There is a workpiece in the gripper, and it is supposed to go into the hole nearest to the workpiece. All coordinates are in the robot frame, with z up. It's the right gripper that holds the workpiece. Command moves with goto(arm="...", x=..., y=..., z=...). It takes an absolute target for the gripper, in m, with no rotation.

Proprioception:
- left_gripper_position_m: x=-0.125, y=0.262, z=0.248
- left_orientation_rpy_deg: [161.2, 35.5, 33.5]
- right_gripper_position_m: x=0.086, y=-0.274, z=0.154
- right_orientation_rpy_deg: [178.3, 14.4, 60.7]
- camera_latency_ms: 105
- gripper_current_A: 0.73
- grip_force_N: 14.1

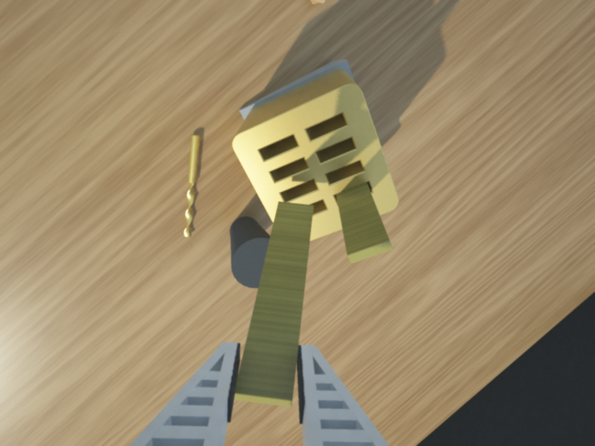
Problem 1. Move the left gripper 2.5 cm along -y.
goto(arm="left", x=-0.125, y=0.237, z=0.248)
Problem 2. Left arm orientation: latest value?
[161.2, 35.5, 33.5]
